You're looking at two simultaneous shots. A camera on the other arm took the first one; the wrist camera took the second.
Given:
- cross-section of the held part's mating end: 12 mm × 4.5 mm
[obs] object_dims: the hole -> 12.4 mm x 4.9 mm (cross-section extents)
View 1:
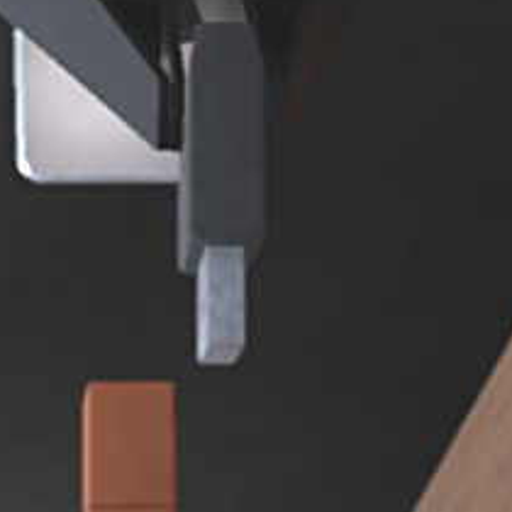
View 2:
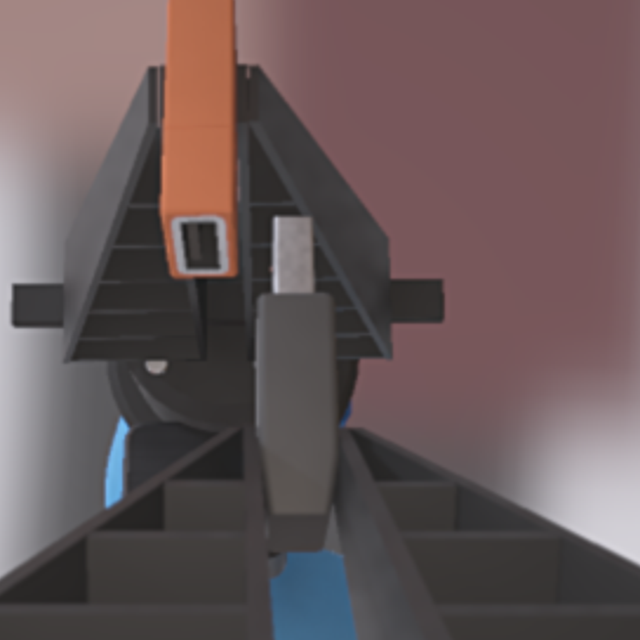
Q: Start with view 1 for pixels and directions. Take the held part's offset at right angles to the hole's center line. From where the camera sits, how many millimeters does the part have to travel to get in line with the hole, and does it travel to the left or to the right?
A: 11.0 mm, to the left
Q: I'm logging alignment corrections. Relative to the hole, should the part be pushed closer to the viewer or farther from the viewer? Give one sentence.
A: It should be pushed closer to the viewer.
